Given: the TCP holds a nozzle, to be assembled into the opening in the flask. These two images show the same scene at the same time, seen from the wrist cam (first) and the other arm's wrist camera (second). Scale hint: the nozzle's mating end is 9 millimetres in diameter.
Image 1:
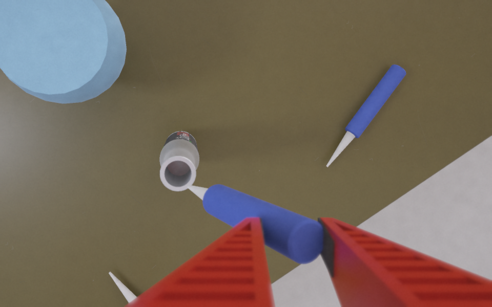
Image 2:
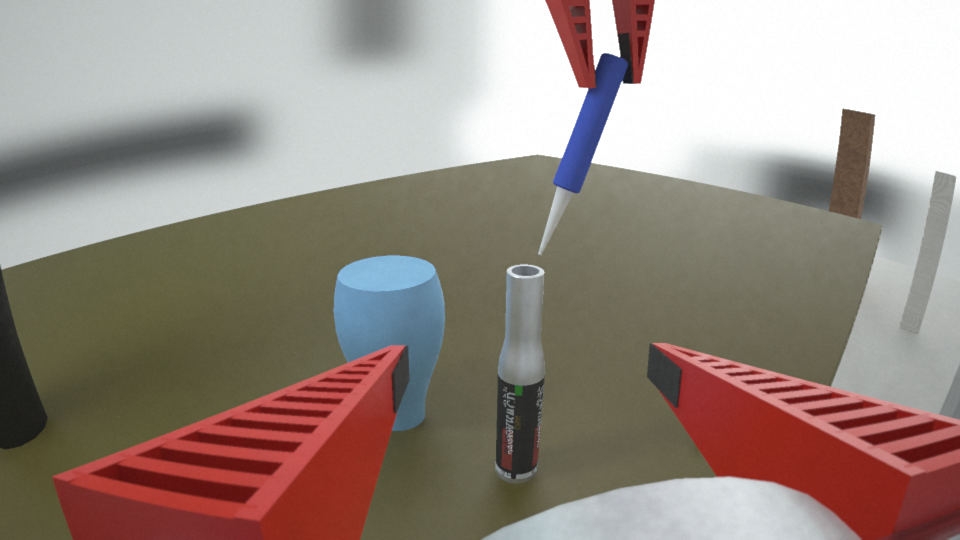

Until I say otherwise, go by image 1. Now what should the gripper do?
Swing the nozzle's rear end 20 degrees left, pivoting on its tip. Shift the nozzle 6 mm left and 5 mm up in the image. Then guide it straight in.
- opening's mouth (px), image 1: (178, 173)
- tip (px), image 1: (188, 186)
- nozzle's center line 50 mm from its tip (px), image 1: (228, 205)
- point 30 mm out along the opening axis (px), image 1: (176, 183)
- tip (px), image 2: (539, 254)
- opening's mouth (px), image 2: (525, 270)
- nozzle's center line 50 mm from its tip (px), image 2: (574, 166)
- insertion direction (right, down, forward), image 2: [0.00, 0.93, 0.36]
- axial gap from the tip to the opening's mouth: 11 mm
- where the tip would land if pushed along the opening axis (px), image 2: (538, 273)
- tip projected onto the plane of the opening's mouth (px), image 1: (188, 182)
